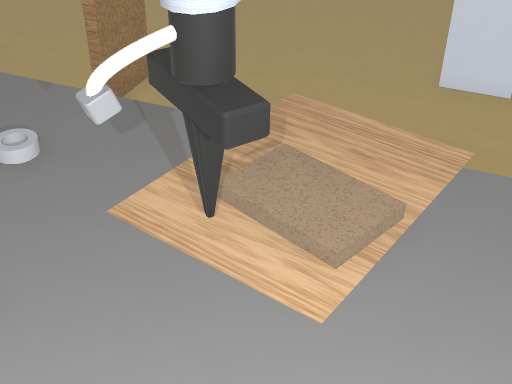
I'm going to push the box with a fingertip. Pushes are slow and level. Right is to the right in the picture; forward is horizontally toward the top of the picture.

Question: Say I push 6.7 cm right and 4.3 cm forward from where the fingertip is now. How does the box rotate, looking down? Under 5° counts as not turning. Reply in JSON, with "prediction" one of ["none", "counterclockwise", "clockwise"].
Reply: {"prediction": "clockwise"}
